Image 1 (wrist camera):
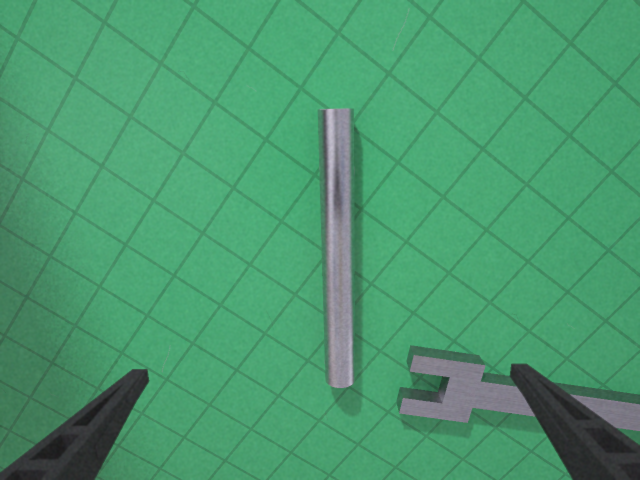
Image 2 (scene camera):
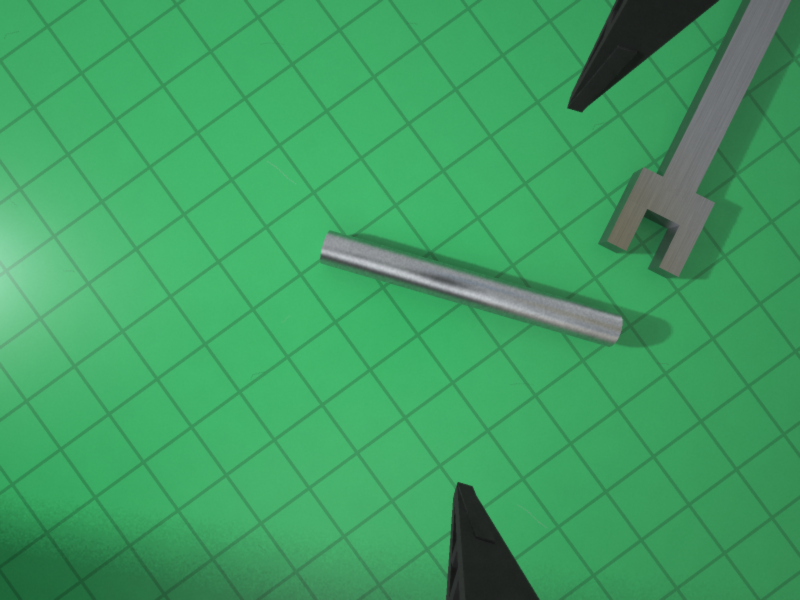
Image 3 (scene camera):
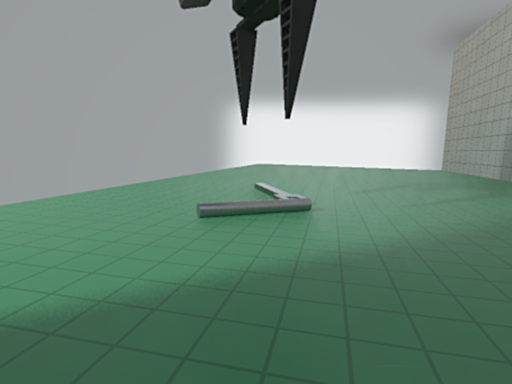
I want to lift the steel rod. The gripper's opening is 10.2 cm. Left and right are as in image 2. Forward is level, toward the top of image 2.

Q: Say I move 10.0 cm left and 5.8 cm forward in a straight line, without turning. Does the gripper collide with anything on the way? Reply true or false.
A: false
